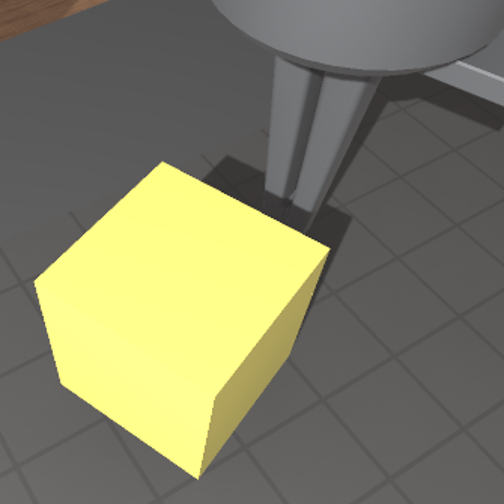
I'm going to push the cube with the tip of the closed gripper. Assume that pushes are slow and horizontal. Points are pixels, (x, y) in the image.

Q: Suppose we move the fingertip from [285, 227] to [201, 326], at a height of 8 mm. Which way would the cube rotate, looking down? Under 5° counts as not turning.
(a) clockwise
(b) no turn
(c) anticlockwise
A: b
